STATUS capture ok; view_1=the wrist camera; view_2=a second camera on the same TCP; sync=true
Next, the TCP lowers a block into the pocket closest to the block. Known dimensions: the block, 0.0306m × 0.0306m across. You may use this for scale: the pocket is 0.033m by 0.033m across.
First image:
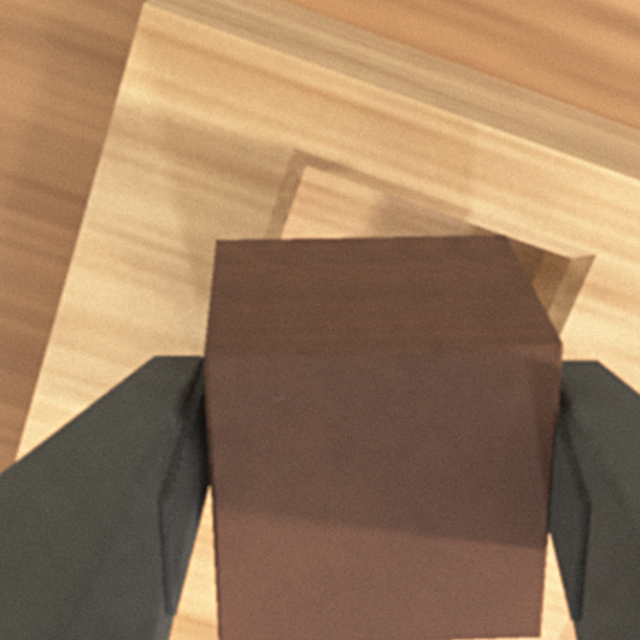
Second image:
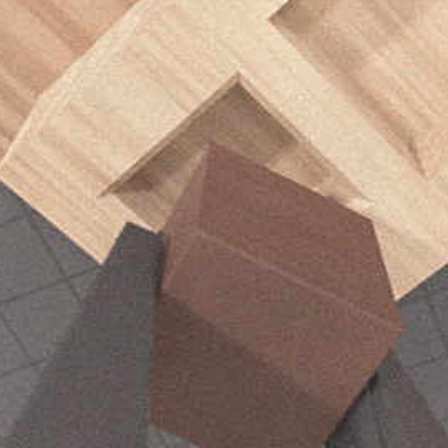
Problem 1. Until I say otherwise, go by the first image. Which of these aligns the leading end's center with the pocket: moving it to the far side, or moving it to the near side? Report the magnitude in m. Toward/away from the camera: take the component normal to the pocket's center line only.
0.0016 m to the far side
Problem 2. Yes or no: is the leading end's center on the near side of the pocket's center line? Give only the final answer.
yes
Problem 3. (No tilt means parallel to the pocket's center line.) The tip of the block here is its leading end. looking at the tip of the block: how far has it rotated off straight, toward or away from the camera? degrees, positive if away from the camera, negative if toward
-2°
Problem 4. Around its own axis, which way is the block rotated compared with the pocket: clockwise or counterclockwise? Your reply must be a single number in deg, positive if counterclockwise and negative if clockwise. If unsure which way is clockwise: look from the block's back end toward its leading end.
19
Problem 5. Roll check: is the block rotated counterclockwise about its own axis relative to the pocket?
yes
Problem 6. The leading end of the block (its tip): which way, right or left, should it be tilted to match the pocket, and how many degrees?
Right, 5°
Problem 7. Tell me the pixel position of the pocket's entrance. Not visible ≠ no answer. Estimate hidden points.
(392, 342)
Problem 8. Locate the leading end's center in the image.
(360, 367)
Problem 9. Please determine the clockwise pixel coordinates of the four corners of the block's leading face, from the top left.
(220, 242), (500, 237), (487, 480), (230, 488)
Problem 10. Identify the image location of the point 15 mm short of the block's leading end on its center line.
(371, 430)
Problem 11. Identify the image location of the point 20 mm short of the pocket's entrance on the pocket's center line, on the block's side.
(393, 414)
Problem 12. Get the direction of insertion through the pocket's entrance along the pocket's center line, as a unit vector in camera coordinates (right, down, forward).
[0.01, -0.38, 0.92]
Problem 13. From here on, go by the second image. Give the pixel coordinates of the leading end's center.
(249, 249)
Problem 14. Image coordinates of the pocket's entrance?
(234, 200)
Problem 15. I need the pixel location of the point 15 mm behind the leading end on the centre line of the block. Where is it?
(248, 301)
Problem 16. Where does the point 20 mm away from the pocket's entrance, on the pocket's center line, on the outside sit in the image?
(237, 266)
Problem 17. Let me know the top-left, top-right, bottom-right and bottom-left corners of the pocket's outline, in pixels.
(110, 198), (237, 85), (358, 202), (231, 303)
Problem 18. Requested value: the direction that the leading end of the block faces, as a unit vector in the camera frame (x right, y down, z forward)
[0.06, -0.27, 0.96]
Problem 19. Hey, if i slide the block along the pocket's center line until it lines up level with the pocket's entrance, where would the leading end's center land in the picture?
(247, 214)
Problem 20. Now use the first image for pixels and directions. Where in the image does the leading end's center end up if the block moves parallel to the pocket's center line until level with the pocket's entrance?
(362, 330)
